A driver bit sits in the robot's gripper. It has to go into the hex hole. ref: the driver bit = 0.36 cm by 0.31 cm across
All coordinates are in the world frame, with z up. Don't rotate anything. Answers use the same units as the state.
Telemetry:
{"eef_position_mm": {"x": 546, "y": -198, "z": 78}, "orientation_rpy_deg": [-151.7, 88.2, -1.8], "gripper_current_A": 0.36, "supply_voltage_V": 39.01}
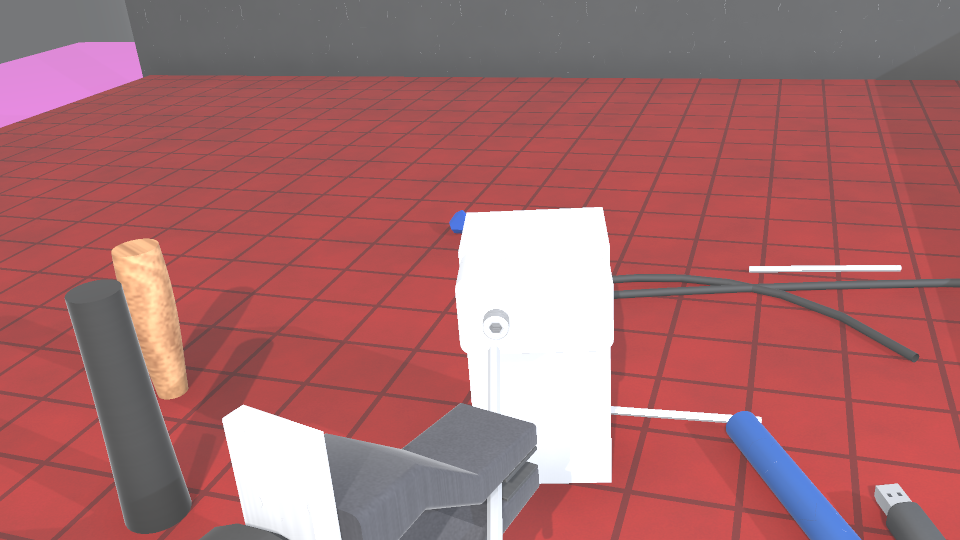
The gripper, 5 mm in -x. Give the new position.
{"x": 541, "y": -198, "z": 78}
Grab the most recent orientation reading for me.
[-151.7, 88.2, -1.8]
